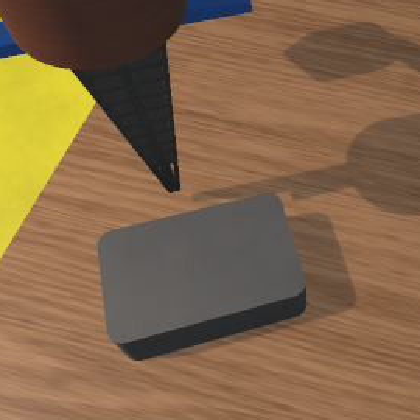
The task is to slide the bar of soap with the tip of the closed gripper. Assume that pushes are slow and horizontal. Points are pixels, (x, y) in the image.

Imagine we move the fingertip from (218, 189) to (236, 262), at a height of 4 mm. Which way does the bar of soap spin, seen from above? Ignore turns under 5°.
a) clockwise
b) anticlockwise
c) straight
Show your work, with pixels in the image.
In the image, it goes mostly down.
The center of mass is at (205, 274). Projected to the push's height, it's at (208, 281).
The push's line passes right of the center of mass.
Pushing down, right of the center of mass, turns it clockwise.
Answer: a
